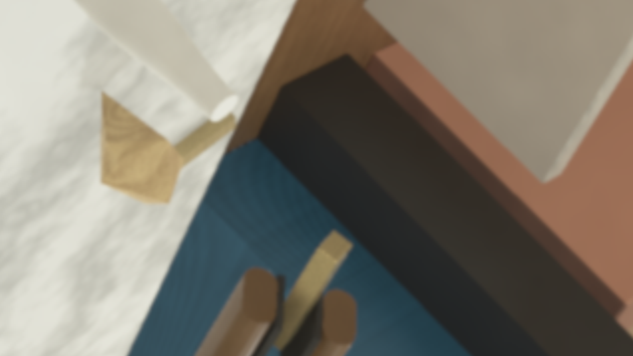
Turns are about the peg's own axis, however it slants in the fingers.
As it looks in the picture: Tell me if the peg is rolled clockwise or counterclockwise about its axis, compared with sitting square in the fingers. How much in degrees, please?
29 degrees clockwise
